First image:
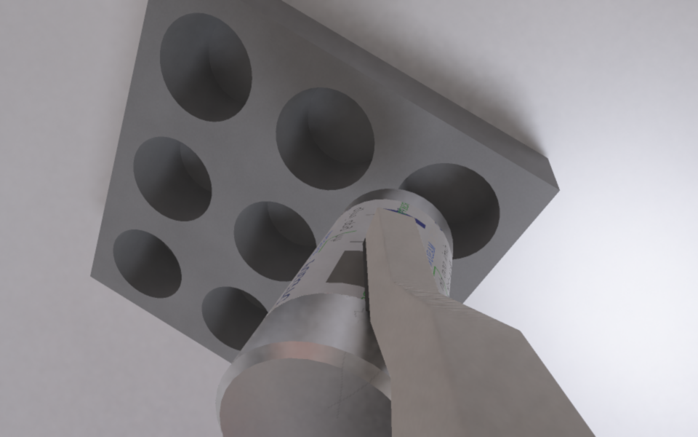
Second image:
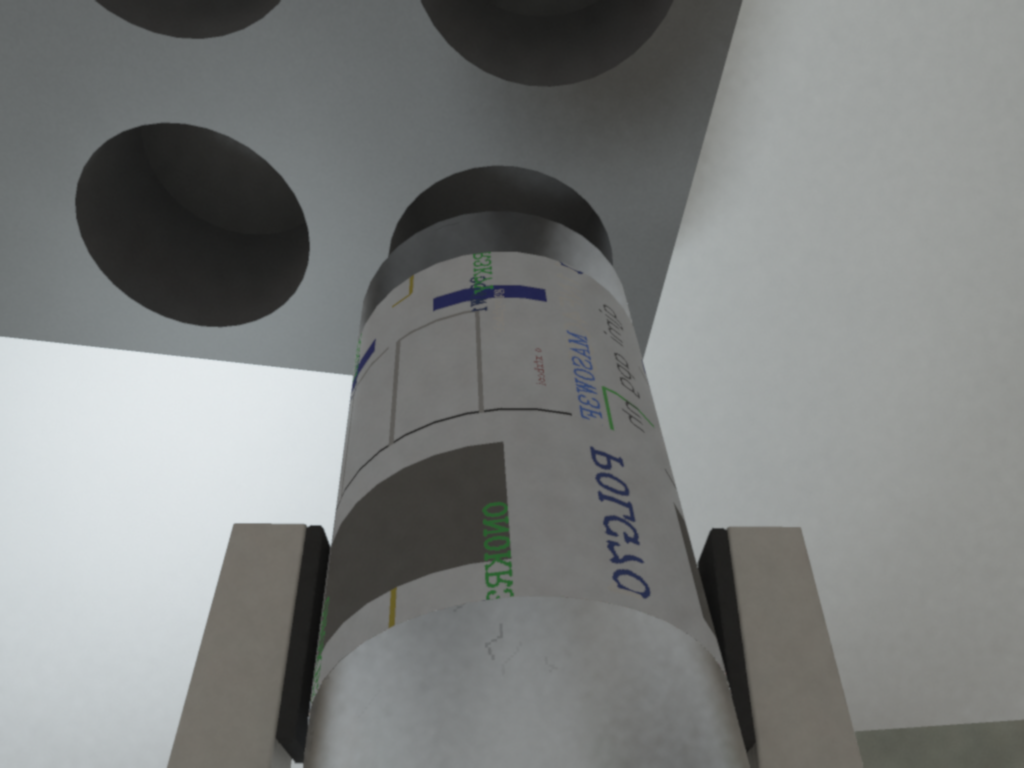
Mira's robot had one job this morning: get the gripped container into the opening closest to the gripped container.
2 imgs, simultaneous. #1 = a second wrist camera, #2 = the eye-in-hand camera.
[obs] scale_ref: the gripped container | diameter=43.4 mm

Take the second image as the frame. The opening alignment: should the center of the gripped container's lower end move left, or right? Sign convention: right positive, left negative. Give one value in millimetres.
+0.7
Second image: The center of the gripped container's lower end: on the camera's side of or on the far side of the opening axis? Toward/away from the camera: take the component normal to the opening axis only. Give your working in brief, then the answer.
The second image: leading end at (494, 323), opening at (500, 269)
The first image: leading end at (393, 243), opening at (444, 213)
Let g be the gap along the axis, d the offset away from the second image's camera, and s the offset to the right in the second image
s ≈ -0.7 mm
In the second image it looks 8.8 mm out along the axis: 0.52 g + 0.85 d = 8.8
In the first image it looks -15.8 mm across the axis (right is positive): 0.96 d + 0.27 s = -15.8
Solving: g = 43.5 mm, d = -16.3 mm
So: camera's side
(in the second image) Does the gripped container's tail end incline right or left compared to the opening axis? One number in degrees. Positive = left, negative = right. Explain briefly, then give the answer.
Leading end at (494, 323)
50 mm back along its center line: (510, 558)
If it were straight, that would be at (485, 556)
The difference has a component of 25.3 px right
At about 8.17 px/mm, that's 25.3 / 8.17 = 3.1 mm
Its tail end leans asin(3.1 / 50) = 4° that way, so its leading end points left
So: -4
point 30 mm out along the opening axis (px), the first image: (437, 244)
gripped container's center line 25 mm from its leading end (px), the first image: (380, 275)
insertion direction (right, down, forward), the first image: [0.28, -0.42, 0.87]
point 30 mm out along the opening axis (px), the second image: (497, 353)
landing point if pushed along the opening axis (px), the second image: (500, 200)
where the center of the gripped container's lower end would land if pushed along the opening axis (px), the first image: (411, 199)
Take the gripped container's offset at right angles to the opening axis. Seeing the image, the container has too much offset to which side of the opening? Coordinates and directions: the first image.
The left
